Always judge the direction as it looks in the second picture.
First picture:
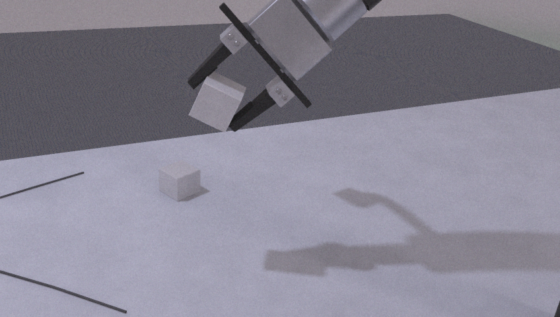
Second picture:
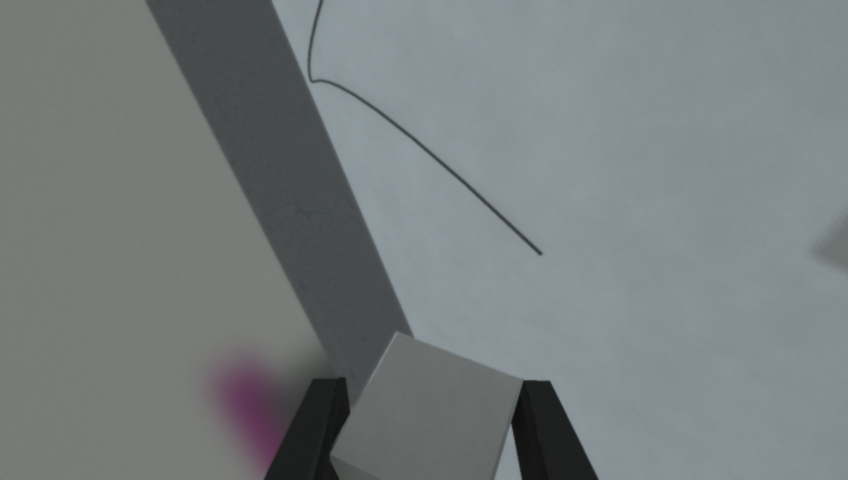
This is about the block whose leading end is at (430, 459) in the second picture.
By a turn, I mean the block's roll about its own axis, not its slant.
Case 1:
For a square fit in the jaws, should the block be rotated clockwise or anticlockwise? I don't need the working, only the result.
Anticlockwise
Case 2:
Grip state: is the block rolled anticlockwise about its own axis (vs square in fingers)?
No
